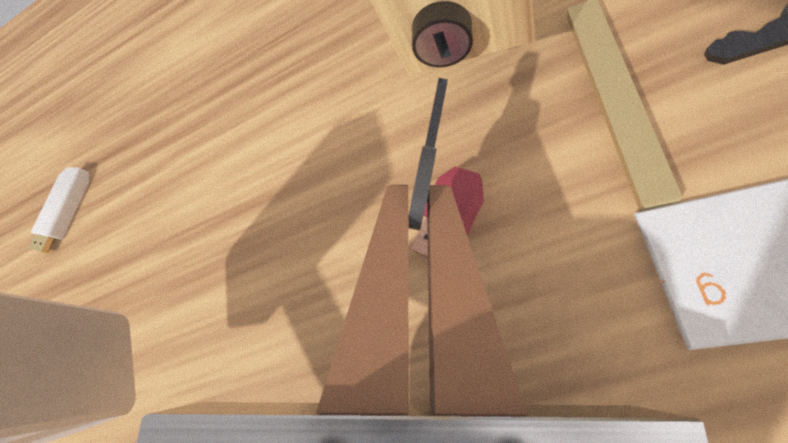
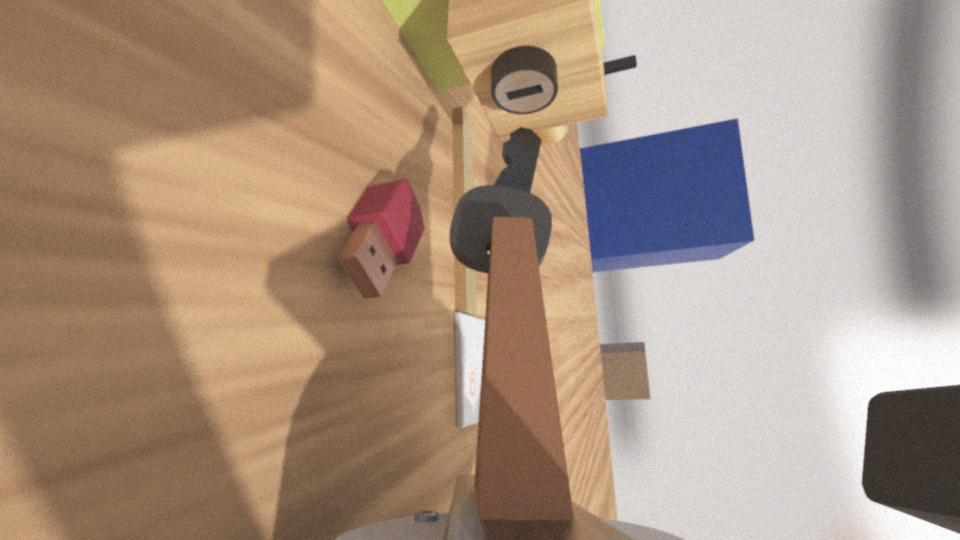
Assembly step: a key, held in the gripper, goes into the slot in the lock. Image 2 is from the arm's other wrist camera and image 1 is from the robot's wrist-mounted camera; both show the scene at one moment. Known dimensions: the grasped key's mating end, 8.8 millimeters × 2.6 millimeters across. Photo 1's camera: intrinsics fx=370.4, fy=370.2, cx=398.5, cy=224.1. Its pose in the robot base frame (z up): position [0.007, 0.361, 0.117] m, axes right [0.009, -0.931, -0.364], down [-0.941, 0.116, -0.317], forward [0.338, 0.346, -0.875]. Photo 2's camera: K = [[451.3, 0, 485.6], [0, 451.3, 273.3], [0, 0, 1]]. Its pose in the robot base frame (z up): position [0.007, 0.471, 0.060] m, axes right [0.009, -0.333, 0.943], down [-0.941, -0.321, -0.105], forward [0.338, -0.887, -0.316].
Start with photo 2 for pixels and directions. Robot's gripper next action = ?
Swing the key's back end 11° to the right and 13° away from the viewer, pivoting on its leading end. Turn it 22° anticlockwise, as seen from its back end. Then slide it straight in.
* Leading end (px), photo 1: [442, 80]
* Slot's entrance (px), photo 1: [442, 45]
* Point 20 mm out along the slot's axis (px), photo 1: [444, 104]
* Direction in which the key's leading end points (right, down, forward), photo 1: [0.20, -0.97, 0.13]
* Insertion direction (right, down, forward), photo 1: [0.01, -0.94, 0.34]
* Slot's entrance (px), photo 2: [524, 92]
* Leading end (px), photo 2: [525, 131]
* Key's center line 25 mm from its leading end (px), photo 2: [506, 209]
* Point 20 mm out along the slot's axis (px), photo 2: [526, 159]
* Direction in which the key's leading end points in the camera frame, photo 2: [0.21, -0.83, 0.51]
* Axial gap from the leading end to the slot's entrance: 12.3 mm
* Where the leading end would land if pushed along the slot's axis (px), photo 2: [524, 91]
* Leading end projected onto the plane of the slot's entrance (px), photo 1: [441, 45]
